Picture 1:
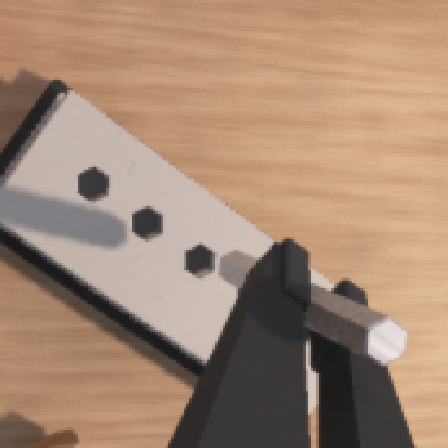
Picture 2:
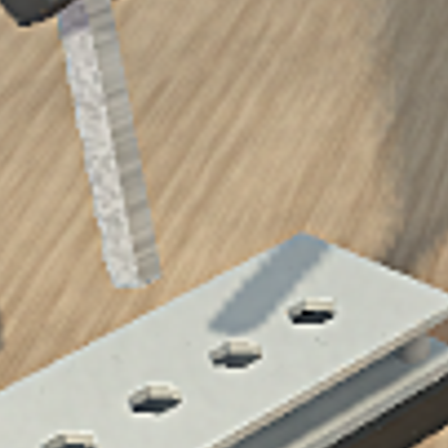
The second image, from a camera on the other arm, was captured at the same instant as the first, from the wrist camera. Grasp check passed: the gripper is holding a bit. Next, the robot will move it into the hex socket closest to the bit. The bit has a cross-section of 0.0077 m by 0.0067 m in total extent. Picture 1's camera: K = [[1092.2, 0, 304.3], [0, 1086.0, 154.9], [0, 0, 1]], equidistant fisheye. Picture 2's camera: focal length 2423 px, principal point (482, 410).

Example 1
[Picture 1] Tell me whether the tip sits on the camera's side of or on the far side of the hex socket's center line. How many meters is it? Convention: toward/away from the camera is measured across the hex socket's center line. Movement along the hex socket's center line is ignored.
Far side, 0.0006 m

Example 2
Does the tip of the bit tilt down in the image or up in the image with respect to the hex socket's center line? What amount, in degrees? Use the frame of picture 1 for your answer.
Up, 6°

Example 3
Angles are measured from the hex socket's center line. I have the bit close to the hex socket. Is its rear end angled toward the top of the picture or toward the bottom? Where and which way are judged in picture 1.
Bottom

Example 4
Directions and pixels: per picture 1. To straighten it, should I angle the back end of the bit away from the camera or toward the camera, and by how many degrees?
Away from the camera, 4 degrees

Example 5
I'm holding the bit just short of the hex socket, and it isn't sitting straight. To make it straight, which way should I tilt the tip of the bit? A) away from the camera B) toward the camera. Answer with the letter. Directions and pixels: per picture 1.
B

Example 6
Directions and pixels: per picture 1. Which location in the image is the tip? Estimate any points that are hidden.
(233, 267)

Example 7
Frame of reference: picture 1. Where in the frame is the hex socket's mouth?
(199, 261)

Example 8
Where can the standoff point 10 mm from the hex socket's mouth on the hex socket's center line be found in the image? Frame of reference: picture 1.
(215, 263)

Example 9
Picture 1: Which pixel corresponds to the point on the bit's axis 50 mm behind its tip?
(317, 308)

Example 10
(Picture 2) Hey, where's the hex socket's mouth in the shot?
(154, 398)

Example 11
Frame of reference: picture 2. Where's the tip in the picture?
(135, 278)

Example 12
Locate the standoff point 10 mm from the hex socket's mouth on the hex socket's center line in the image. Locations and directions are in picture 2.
(146, 336)

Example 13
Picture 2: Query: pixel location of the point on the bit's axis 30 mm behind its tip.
(94, 65)

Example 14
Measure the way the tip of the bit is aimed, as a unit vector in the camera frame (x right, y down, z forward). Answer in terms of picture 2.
[0.11, 0.88, 0.45]

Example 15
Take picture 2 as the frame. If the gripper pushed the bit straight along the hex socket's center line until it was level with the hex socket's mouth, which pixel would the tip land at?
(151, 400)

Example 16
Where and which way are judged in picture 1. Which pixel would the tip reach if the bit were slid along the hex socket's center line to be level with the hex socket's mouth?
(202, 262)

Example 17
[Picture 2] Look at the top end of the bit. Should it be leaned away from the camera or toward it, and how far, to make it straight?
Toward the camera, 6 degrees

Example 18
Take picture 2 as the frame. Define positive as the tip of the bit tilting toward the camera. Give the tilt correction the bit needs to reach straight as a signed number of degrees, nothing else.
-6
